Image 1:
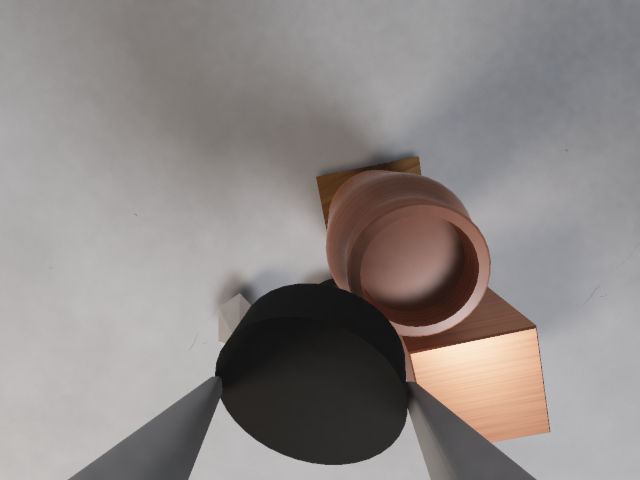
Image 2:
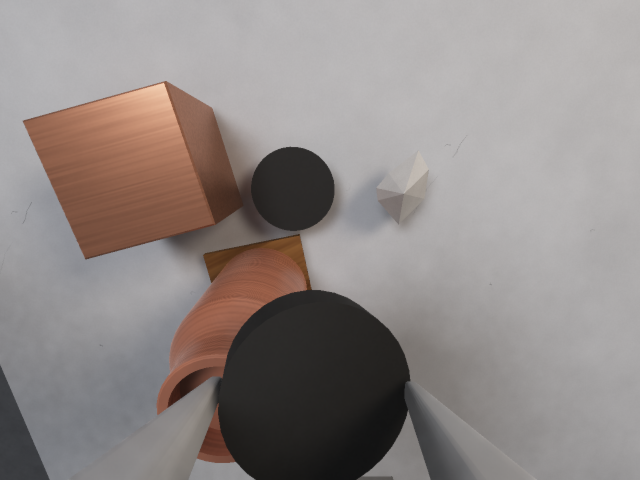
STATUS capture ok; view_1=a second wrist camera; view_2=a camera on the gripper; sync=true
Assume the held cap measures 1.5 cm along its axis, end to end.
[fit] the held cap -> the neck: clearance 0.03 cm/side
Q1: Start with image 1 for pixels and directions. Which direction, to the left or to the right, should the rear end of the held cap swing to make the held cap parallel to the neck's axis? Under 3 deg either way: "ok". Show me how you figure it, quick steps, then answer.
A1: Leading end at x=318, y=355
10 mm back along its center line: x=310, y=383
If it were straight, that would be at x=316, y=377
The difference has a component of 7.4 px to the left
At about 3.79 px/mm, that's 7.4 / 3.79 = 2.0 mm
Its rear end leans asin(2.0 / 10) = 12° that way, so its leading end points to the right
Answer: Right
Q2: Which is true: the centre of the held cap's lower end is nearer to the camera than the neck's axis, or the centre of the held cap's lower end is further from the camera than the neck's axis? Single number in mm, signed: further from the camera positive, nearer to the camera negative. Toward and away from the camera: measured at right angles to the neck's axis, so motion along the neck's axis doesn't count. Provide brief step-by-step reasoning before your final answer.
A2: Image 1: leading end at x=318, y=355, neck at x=418, y=273
Image 2: leading end at x=310, y=372, neck at x=221, y=412
Let g be the gap along the axis, d the offset away from image 1's camera, and s the offset to the right in image 1
s ≈ -34.3 mm
In image 1 it looks 2.5 mm out along the axis: 0.4 g + 0.83 d + 0.38 s = 2.5
In image 2 it looks -15.7 mm out along the axis: 0.68 g - 0.61 d + 0.41 s = -15.7
Solving: g = 10.0 mm, d = 13.9 mm
Answer: +13.9
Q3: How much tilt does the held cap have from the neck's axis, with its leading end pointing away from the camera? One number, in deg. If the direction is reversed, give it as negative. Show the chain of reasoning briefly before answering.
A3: Leading end at x=318, y=355
10 mm back along its center line: x=310, y=383
If it were straight, that would be at x=316, y=377
The difference has a component of 4.5 px further from the camera
At about 3.44 px/mm, that's 4.5 / 3.44 = 1.3 mm
Its rear end leans asin(1.3 / 10) = 7° that way, so its leading end points nearer to the camera
Answer: -7
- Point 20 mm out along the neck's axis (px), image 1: x=439, y=300
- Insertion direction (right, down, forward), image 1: [0.04, -0.22, 0.97]
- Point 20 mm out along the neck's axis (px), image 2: x=202, y=466
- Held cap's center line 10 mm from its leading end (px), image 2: x=316, y=389
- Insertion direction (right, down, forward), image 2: [-0.04, -0.23, 0.97]
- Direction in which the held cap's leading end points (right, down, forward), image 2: [-0.20, -0.05, 0.98]
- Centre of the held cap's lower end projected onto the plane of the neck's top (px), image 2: x=309, y=352
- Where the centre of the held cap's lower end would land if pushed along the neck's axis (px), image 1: x=320, y=337
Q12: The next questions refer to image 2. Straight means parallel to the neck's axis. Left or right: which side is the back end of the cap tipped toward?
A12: Right
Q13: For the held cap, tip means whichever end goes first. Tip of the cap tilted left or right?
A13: Left
